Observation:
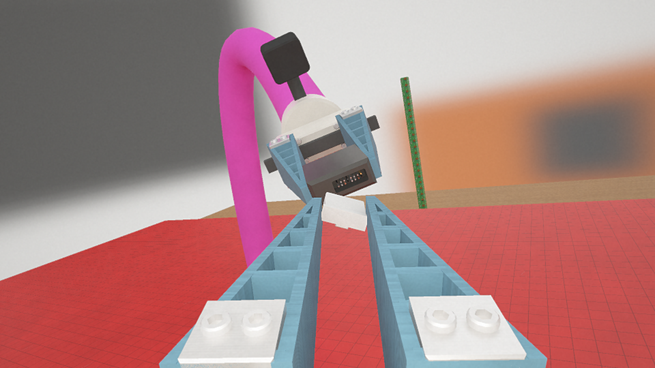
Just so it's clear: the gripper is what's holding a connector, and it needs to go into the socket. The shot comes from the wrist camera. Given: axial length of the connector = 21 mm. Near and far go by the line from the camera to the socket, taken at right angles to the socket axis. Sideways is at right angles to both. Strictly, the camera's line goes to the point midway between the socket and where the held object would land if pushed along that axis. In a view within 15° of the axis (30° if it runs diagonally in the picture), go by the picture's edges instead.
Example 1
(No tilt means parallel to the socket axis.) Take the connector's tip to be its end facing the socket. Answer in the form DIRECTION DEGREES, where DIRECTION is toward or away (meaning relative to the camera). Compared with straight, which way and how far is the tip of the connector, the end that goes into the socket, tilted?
away 5
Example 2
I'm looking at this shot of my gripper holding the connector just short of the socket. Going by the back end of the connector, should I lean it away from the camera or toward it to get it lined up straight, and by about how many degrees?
Away from the camera, 5°
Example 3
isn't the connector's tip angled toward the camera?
no
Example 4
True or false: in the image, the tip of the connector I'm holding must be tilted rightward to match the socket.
False
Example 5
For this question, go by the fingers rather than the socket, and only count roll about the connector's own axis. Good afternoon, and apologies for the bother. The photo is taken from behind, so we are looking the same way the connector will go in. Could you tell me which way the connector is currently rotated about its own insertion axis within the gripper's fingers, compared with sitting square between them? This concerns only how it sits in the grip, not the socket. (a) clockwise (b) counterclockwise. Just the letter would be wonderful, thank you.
a
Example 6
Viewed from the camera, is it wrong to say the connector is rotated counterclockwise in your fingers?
Yes
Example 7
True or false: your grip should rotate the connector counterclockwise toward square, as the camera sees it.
True
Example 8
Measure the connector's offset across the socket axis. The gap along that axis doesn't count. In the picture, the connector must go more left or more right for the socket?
More right
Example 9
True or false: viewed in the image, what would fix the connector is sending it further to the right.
True
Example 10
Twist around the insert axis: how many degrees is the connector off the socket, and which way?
36°, clockwise
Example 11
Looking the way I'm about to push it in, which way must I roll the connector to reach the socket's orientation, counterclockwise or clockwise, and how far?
Counterclockwise, 36°.
